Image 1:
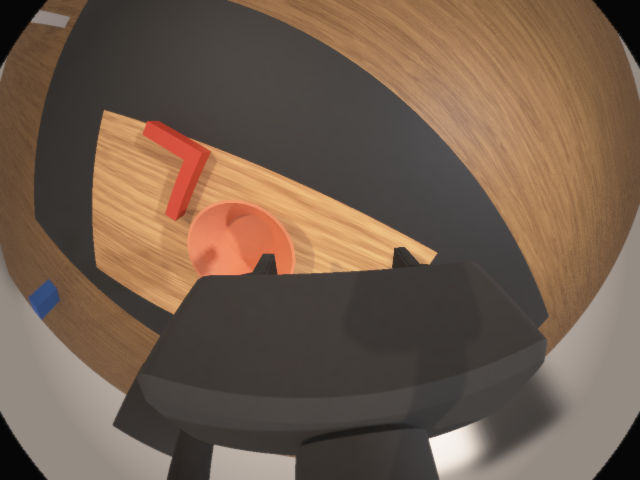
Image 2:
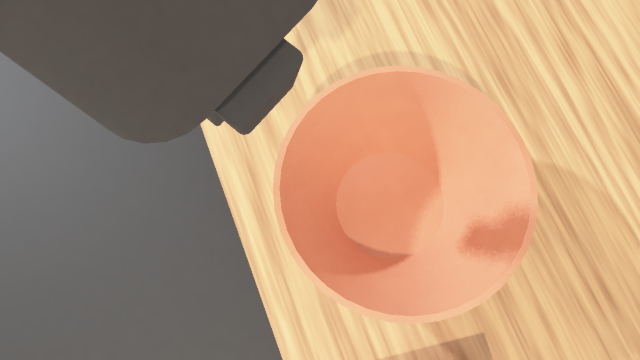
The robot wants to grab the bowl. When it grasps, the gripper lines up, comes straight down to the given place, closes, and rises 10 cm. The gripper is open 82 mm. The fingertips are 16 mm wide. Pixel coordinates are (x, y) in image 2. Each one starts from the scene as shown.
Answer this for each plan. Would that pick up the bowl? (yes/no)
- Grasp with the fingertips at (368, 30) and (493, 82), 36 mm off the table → no
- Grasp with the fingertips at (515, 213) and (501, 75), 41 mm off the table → no
